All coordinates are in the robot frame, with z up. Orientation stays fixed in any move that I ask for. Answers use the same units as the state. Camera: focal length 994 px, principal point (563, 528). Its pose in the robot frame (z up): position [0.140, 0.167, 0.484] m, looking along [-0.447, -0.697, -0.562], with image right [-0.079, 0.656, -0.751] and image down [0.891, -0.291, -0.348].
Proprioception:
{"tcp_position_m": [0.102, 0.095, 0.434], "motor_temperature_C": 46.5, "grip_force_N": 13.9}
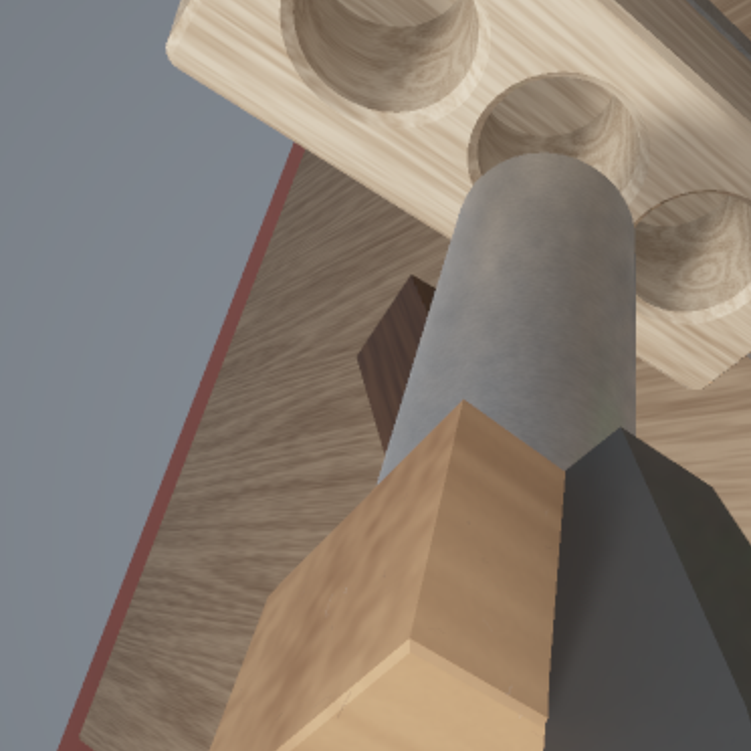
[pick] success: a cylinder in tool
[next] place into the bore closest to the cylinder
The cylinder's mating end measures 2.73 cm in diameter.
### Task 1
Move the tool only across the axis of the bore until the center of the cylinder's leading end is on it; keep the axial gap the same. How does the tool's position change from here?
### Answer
[0.000, 0.000, -0.005]
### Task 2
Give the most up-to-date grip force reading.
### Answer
13.9 N
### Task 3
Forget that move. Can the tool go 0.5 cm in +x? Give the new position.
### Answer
[0.107, 0.095, 0.434]
